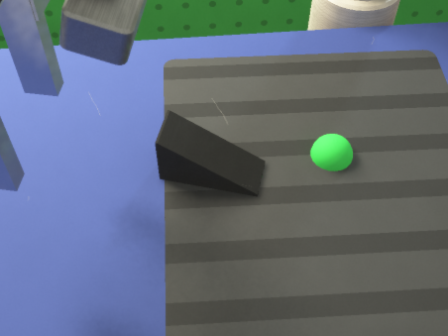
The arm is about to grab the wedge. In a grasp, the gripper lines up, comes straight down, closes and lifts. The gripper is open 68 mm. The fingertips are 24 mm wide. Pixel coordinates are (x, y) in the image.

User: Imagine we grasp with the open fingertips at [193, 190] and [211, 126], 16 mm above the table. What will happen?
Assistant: It's held firmly, and lifts cleanly.
